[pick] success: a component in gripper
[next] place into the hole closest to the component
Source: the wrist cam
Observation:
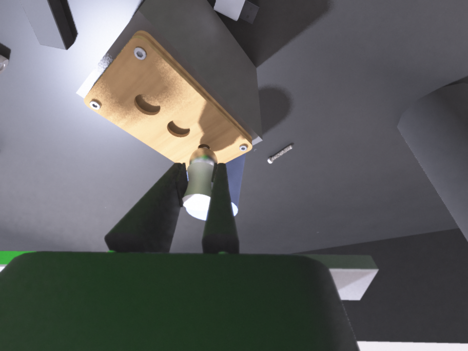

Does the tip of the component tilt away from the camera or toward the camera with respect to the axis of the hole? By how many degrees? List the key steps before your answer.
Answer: If it were straight, the component would be seen about 47° from end-on
It's seen about 47° from end-on
Its rear end leans 47 - 47 = 0°
So: 0°
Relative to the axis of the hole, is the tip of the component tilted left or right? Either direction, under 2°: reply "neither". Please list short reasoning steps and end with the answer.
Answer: Tip at (205, 148)
30 mm back along its center line: (200, 187)
If it were straight, that would be at (200, 187)
The difference has a component of 0.0 px right
At about 1.77 px/mm, that's 0.0 / 1.77 = 0.0 mm
Its rear end leans asin(0.0 / 30) = 0° that way
So: neither
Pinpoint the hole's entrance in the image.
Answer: (204, 148)
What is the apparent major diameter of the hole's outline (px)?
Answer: 12
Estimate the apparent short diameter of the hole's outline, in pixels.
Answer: 8
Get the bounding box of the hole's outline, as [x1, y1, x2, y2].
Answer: [198, 144, 210, 152]
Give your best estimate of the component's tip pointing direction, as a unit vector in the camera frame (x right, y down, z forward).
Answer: [0.01, -0.81, 0.59]
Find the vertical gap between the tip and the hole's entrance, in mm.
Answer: 1.1
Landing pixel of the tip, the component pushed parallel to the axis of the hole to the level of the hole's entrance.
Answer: (205, 147)
